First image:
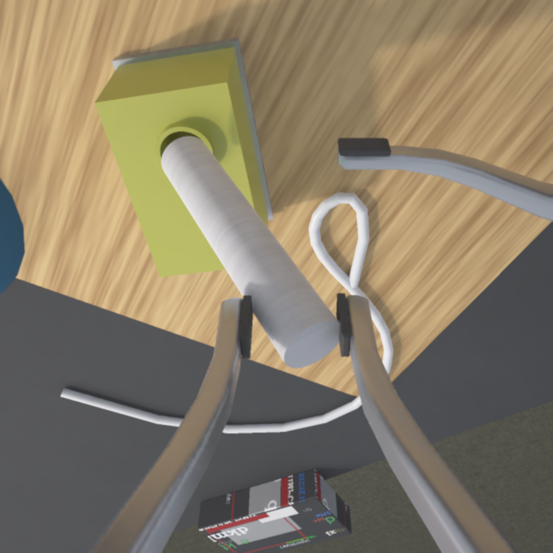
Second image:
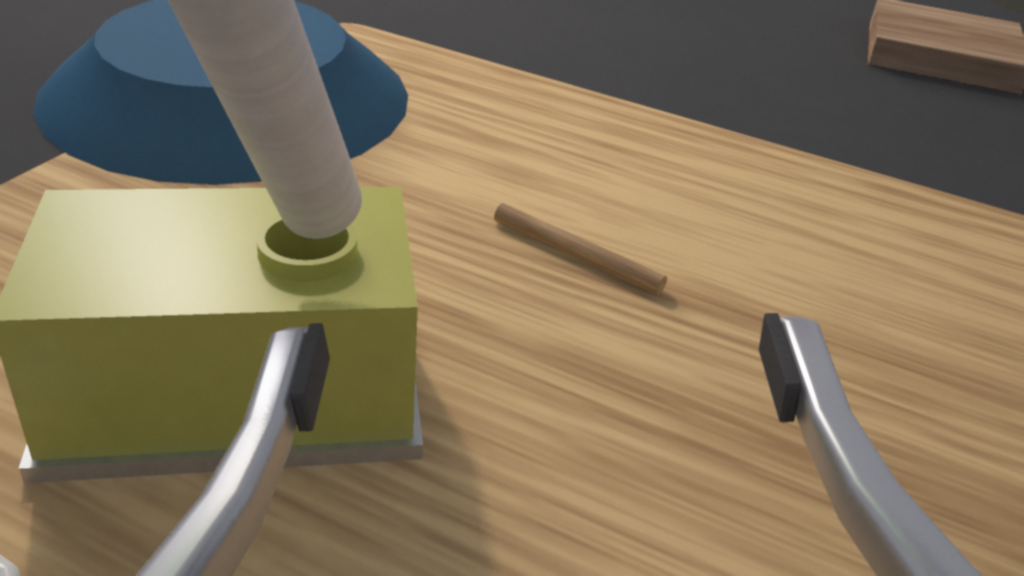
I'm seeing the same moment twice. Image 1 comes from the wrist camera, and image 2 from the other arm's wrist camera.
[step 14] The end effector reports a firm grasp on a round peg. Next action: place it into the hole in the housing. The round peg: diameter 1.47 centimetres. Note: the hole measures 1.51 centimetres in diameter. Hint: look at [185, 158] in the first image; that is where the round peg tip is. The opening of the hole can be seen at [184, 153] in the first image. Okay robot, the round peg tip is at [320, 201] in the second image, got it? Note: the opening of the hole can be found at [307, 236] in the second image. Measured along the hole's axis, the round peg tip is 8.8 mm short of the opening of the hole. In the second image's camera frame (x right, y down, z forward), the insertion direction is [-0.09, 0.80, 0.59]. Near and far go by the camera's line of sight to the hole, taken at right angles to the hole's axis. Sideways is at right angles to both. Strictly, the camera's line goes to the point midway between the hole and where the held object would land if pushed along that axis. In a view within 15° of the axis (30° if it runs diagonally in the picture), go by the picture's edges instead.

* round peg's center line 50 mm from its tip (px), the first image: [259, 266]
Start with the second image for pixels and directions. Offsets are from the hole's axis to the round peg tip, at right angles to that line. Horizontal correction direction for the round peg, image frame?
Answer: left
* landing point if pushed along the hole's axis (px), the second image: [322, 243]
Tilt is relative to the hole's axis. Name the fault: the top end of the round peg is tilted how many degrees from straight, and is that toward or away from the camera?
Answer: 26.7 degrees toward the camera
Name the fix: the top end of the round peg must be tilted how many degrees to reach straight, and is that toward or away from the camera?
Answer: 26.7 degrees away from the camera
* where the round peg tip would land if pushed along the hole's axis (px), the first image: [188, 144]
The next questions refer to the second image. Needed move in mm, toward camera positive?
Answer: -2.3 mm
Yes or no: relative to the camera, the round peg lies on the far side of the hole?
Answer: No
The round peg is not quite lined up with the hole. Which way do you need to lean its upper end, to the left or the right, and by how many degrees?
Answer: To the right, 11.7°
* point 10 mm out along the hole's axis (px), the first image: [179, 169]
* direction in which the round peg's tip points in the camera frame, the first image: [-0.46, -0.65, 0.60]
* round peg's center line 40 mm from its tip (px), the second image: [256, 54]
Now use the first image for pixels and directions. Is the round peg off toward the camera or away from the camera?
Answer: toward the camera
